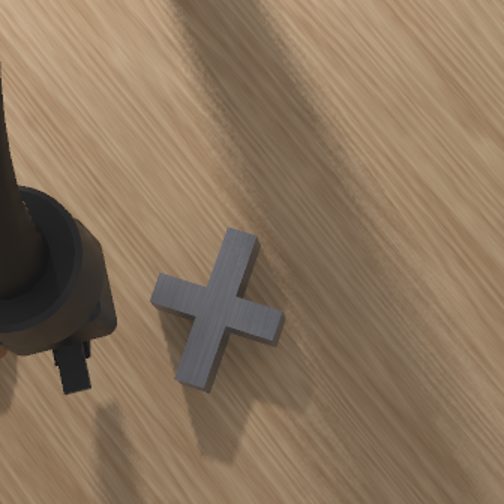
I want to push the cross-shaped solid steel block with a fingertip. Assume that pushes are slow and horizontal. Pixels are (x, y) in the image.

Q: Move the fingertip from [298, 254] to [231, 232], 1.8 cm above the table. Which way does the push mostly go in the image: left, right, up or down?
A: left

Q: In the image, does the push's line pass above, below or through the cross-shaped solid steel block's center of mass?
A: Above it

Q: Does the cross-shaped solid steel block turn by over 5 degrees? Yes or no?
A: Yes
